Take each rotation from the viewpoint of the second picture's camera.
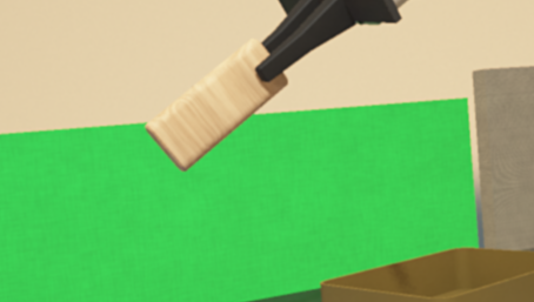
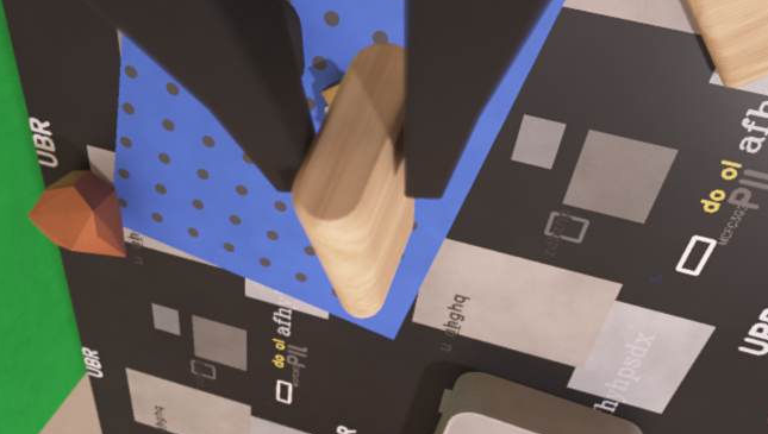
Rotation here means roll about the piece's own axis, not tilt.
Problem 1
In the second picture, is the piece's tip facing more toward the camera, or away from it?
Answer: Away
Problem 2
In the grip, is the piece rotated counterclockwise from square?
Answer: No
